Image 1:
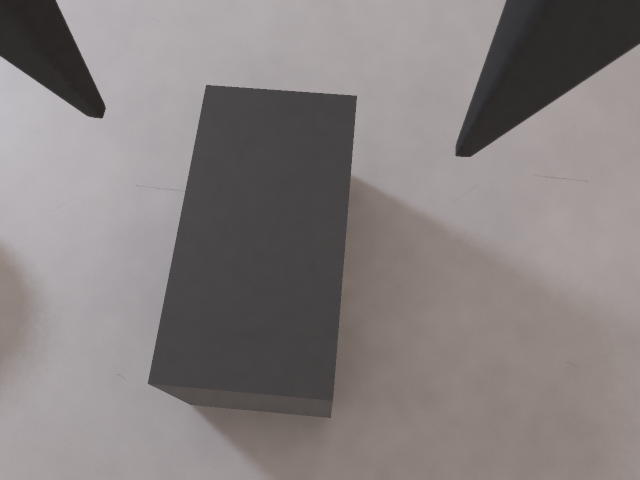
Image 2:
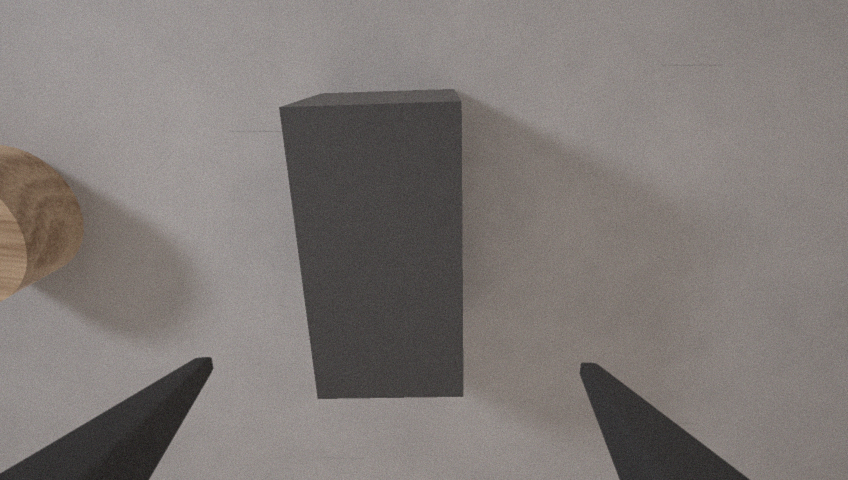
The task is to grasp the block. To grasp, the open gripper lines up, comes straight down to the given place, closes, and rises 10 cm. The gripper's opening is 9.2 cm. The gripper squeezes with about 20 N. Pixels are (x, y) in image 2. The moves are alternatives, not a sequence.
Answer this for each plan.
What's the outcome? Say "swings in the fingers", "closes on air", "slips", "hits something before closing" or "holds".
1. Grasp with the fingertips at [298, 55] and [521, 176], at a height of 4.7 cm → slips
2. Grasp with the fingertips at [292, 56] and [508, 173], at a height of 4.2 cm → slips
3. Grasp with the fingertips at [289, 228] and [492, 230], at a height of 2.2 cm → holds
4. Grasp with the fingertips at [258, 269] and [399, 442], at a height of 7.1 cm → closes on air
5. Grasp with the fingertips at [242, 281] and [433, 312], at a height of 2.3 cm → hits something before closing
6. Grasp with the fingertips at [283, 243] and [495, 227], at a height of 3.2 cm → holds
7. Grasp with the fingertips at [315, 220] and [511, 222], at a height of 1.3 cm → holds
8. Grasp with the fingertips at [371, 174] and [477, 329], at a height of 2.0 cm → hits something before closing
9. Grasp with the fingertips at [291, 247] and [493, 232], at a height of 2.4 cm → holds
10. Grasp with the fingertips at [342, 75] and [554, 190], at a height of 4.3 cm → slips
